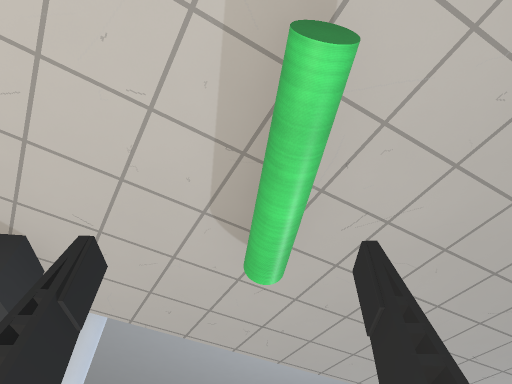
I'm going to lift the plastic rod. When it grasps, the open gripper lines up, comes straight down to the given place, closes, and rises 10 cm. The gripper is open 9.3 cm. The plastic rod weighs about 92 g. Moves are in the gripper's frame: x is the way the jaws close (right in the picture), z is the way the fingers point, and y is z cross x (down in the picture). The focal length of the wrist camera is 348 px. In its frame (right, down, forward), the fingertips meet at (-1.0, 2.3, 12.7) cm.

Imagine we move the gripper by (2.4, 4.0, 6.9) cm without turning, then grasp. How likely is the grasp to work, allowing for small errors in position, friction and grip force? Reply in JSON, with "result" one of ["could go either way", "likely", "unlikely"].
{"result": "likely"}

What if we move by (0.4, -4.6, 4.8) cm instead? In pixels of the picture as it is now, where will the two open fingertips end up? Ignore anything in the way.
(122, 75) and (366, 79)

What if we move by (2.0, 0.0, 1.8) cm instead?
(166, 217) and (396, 221)

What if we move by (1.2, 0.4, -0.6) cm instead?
(132, 272) and (391, 277)

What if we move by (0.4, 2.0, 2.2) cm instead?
(141, 241) and (347, 245)
